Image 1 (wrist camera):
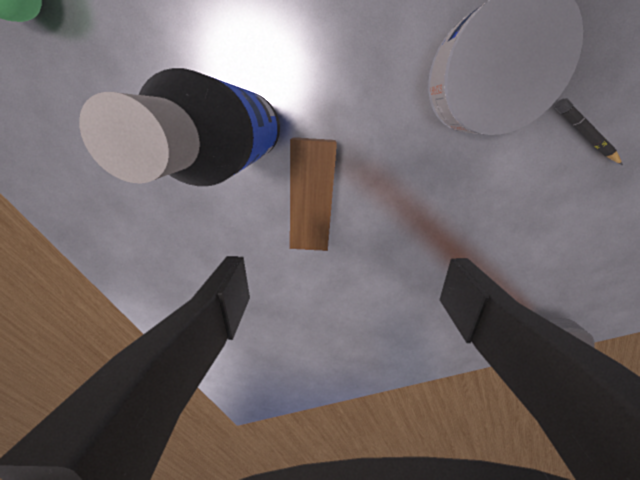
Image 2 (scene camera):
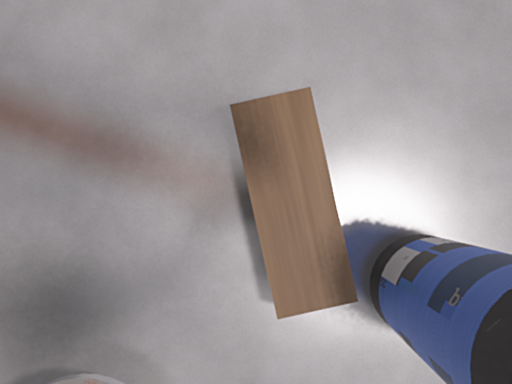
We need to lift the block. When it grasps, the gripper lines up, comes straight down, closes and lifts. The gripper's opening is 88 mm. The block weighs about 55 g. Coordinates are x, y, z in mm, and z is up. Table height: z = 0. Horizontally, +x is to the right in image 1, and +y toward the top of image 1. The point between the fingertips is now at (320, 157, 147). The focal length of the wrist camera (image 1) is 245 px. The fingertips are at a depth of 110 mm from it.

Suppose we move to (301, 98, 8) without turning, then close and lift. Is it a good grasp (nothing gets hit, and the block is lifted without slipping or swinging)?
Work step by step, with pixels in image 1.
Open fingertips: (273, 246) and (356, 247)
Their height above the table: 8 mm
Way in: clear.
The fingers overlap it by 16 mm from their tips.
Width at the pads: 37 mm
Once gripped, the pads press on it head-on.
Weight: about 55 g
Center of mass: (311, 197), 49 mm horizontally from the middle of where it's gripped
The pads can hold that.
Answer: Yes.

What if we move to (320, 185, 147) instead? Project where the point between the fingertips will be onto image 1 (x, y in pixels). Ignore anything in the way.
(348, 219)

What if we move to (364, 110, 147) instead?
(423, 352)

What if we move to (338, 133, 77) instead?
(360, 249)

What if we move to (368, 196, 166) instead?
(514, 210)

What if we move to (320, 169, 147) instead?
(346, 254)

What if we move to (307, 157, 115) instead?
(316, 245)

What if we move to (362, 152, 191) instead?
(498, 383)

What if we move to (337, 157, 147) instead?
(383, 279)
